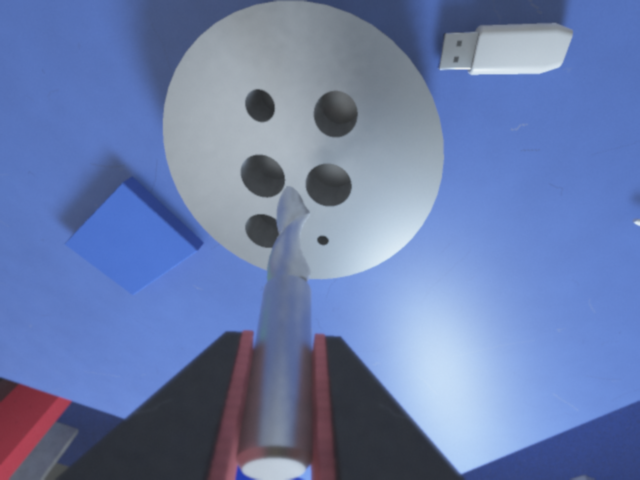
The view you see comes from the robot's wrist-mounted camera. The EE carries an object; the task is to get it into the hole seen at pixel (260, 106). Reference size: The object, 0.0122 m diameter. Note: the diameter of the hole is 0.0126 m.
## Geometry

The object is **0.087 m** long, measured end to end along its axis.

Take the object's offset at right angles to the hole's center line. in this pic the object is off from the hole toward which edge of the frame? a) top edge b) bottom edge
b

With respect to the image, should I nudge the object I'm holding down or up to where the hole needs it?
up

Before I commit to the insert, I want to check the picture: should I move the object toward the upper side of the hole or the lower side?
Move it toward the upper side in the picture.

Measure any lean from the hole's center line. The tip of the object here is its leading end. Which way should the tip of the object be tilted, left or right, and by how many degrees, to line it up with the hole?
Right, 10.4 degrees

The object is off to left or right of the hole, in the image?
Right
